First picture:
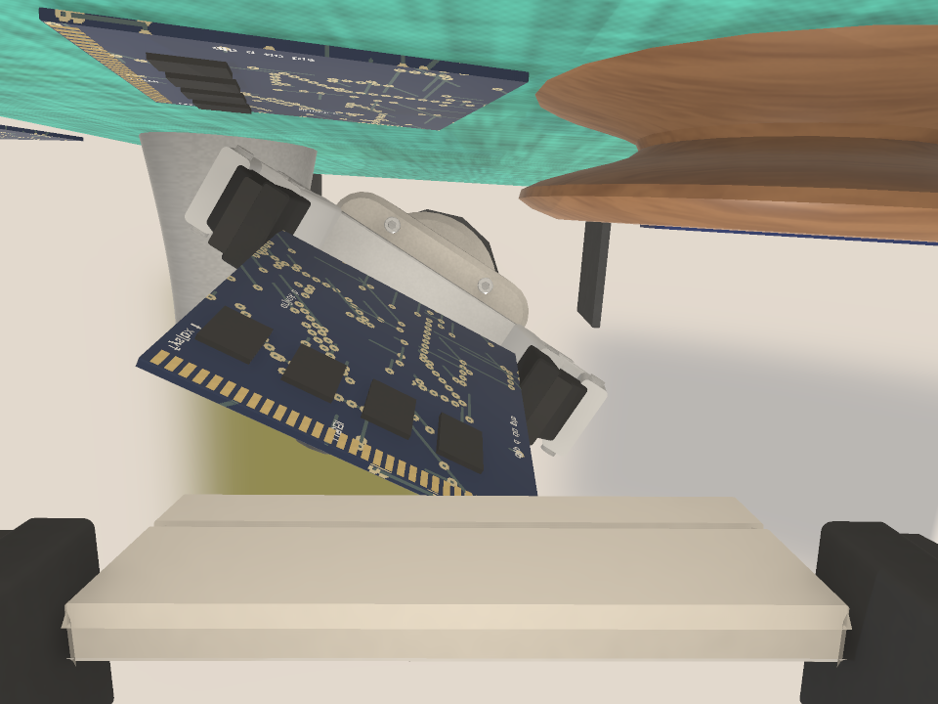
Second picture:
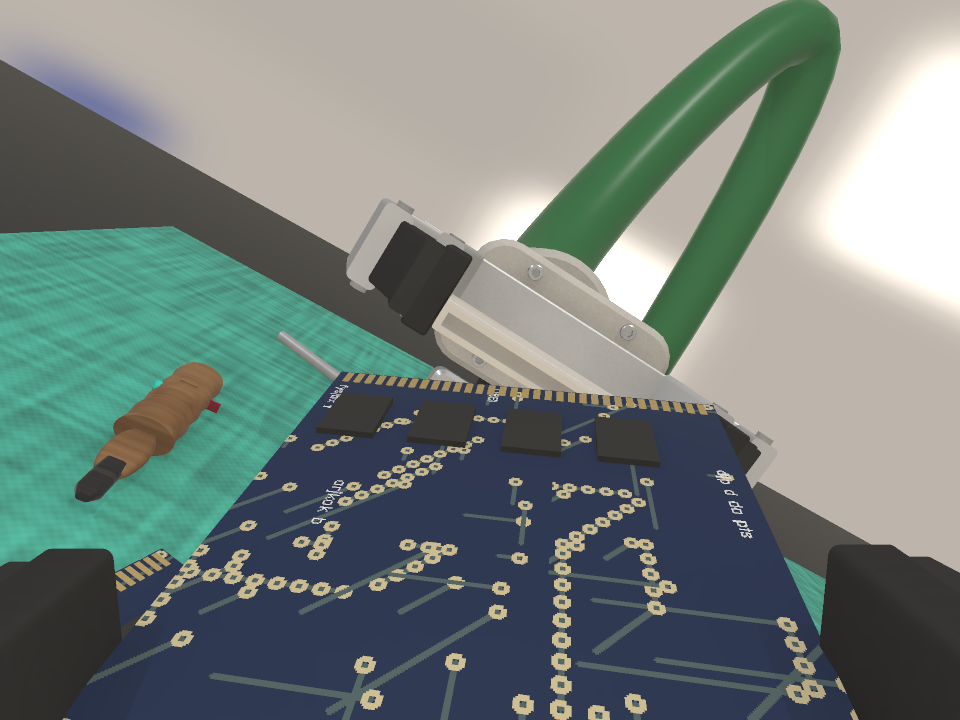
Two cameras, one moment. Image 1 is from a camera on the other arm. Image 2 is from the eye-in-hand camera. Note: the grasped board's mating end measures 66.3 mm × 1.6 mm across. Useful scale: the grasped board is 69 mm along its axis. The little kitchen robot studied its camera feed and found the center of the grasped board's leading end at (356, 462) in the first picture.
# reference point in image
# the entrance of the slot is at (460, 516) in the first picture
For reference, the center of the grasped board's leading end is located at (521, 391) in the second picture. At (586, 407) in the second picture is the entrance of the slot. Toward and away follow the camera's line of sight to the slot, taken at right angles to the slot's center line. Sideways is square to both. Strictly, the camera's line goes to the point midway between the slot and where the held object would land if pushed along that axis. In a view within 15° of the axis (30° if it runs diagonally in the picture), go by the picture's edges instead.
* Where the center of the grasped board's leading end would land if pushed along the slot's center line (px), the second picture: (516, 375)
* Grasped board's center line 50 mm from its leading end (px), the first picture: (394, 326)
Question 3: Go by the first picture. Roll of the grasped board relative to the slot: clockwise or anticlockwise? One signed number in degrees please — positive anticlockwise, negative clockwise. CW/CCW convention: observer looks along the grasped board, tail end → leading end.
30
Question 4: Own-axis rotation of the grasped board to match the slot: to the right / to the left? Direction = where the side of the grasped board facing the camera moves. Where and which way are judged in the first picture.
Left
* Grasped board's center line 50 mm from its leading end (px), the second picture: (486, 606)
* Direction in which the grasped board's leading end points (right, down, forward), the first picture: [0.00, 0.43, -0.90]
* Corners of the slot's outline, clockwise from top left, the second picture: (448, 312), (725, 486), (717, 498), (440, 325)
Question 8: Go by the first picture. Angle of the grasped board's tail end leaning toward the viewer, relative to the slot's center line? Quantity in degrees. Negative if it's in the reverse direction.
15
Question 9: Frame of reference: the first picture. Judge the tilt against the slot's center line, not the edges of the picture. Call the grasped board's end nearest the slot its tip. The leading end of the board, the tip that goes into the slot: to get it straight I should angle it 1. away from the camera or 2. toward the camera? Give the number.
2
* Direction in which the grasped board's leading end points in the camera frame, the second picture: [0.13, -0.39, 0.91]
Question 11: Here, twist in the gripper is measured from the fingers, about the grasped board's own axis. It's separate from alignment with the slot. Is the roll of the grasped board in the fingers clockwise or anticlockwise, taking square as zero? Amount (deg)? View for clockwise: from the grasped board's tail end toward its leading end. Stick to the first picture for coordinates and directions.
Clockwise, 2 deg
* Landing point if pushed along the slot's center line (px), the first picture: (337, 501)
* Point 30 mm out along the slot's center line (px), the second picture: (620, 459)
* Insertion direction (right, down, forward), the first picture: [0.01, 0.18, -0.98]
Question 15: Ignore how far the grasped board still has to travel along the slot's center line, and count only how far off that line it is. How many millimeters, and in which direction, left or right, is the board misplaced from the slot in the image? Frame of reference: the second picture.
10 mm, left
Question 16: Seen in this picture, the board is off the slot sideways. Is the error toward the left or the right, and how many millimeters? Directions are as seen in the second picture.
Toward the left, 10 mm
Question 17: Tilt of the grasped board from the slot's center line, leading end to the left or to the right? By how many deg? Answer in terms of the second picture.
Right, 13 deg
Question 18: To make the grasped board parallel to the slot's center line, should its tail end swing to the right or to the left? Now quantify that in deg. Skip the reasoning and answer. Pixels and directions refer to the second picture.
Right, 13 deg
